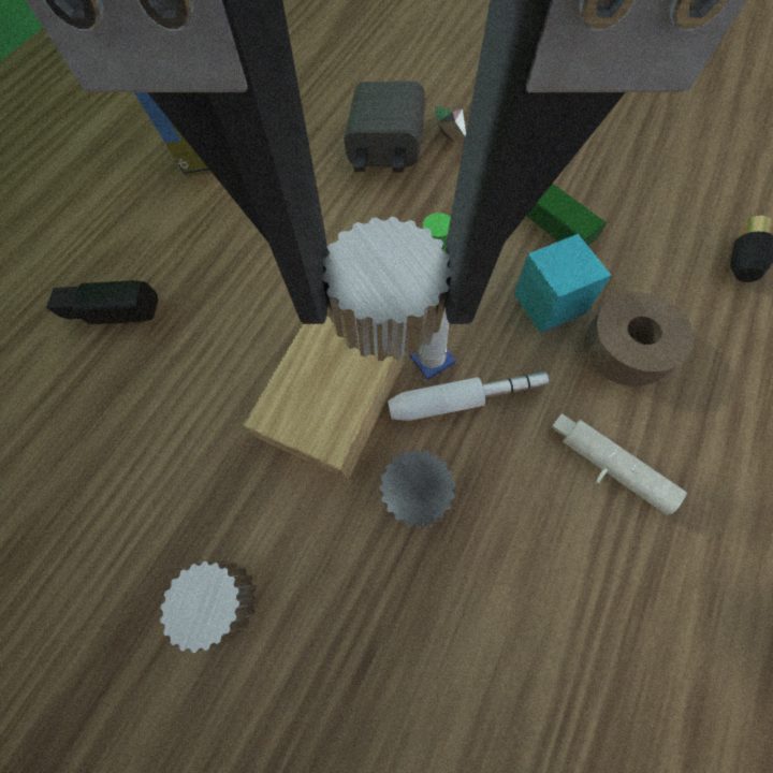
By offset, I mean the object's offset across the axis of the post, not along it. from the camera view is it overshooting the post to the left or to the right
to the left
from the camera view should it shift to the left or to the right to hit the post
to the right
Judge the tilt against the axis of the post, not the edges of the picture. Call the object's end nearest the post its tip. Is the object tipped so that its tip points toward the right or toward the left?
Its tip points toward the left.
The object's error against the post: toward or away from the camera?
Toward
